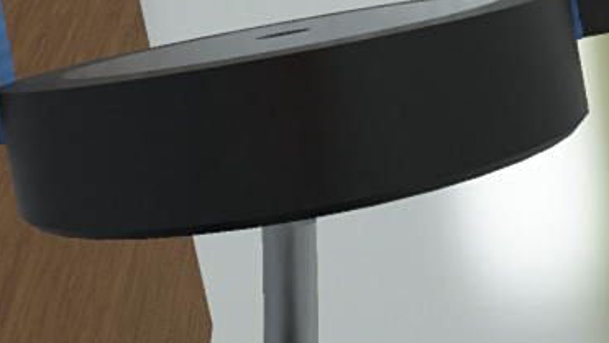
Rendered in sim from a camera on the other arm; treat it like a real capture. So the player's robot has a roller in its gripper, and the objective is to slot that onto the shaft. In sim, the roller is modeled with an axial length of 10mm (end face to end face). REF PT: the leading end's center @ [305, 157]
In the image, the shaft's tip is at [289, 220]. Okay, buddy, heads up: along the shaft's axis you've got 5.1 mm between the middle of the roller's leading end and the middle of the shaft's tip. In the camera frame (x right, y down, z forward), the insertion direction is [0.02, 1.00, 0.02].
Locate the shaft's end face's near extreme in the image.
[289, 227]
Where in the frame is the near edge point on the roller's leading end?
[309, 222]
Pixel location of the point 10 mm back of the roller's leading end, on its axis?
[283, 37]
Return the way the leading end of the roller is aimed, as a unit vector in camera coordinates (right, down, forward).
[0.18, 0.98, 0.03]
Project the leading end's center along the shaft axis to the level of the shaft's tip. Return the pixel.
[306, 218]
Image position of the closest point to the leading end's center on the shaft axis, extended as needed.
[288, 158]
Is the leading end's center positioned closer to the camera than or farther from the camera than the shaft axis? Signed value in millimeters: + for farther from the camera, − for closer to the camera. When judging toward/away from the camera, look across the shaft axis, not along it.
0.6
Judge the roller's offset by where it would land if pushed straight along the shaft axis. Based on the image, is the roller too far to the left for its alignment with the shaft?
No
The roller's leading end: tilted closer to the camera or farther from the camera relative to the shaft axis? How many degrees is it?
0°
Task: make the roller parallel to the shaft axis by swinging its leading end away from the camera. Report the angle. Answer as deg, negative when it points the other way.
0
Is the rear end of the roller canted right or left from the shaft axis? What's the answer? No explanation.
left
